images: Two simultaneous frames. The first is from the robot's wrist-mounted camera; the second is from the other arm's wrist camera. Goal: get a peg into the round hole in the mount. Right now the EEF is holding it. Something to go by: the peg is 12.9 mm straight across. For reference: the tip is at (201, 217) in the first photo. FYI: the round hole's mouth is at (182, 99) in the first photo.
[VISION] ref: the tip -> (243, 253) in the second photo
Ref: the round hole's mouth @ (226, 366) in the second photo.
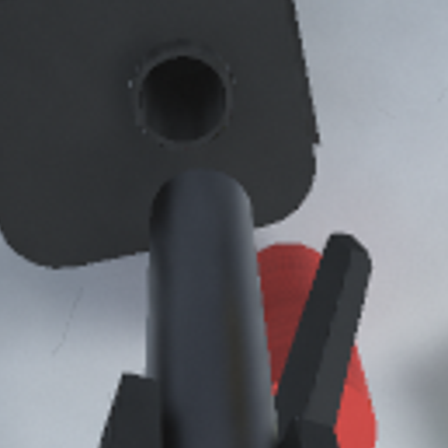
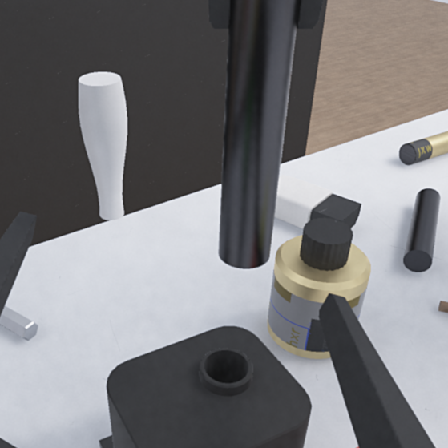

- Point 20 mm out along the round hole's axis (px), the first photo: (183, 147)
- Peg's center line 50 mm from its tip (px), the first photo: (209, 422)
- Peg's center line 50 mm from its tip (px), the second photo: (260, 46)
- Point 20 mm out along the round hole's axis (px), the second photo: (229, 315)
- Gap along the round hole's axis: 42 mm
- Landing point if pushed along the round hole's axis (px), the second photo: (234, 367)
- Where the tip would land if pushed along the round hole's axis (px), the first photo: (196, 107)
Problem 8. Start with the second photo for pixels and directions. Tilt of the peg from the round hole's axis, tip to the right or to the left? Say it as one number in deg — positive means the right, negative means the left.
0.0
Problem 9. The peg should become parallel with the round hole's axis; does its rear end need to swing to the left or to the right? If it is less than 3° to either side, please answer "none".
none
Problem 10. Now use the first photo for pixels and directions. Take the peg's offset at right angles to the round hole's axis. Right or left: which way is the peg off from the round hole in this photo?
It's off to the right.
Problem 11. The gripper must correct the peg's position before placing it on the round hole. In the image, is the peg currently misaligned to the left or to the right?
To the right
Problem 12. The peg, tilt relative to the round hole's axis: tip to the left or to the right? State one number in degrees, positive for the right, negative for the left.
0.0
